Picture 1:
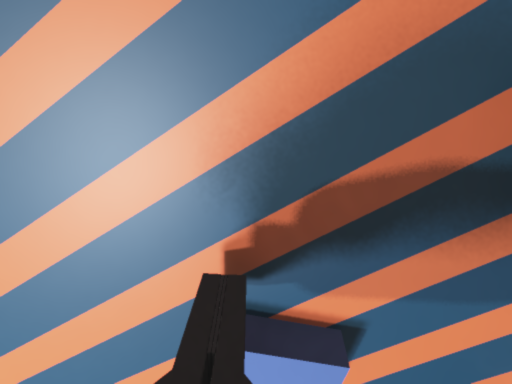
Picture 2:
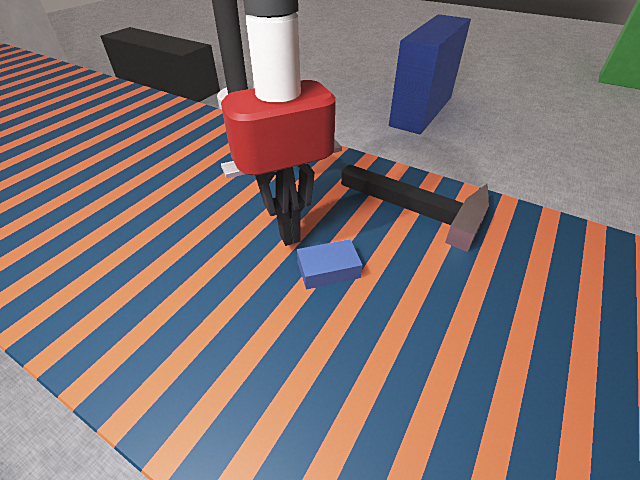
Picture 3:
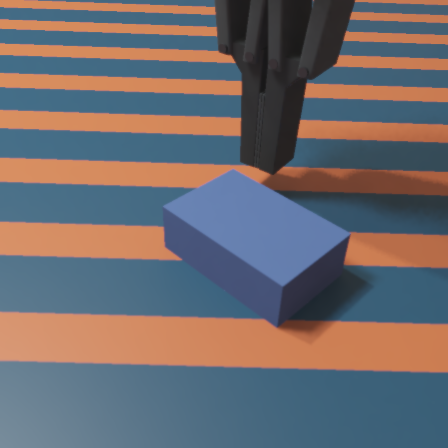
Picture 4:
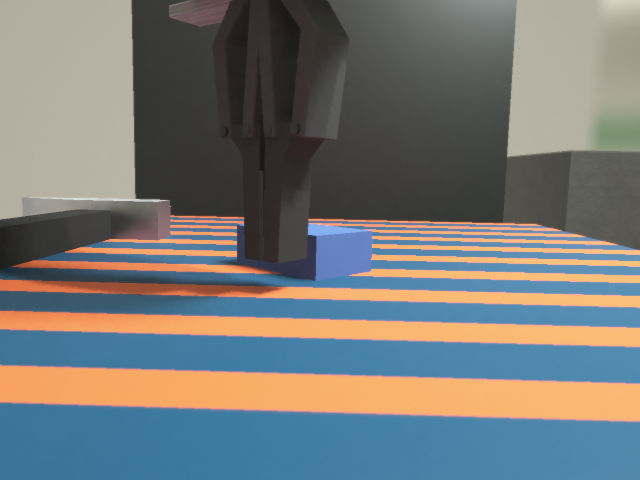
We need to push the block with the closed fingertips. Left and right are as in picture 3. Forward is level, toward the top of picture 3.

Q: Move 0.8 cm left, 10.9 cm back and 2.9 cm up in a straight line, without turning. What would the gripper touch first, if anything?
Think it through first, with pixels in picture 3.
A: Path of the gripper's tip: (267, 159) to (269, 255)
Height above the table: 1.5 cm to 4.4 cm
After 2.4 cm, a finger hits the block at (239, 172).
Answer: The block
